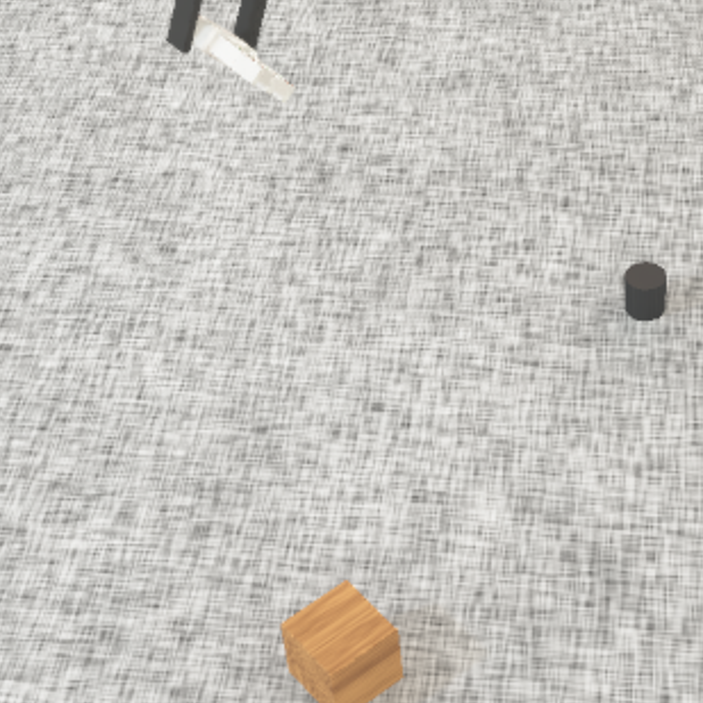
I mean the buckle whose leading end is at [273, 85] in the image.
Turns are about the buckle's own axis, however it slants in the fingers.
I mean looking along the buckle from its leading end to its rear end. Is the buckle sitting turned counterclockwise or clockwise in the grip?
Clockwise
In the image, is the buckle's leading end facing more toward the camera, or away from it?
Toward
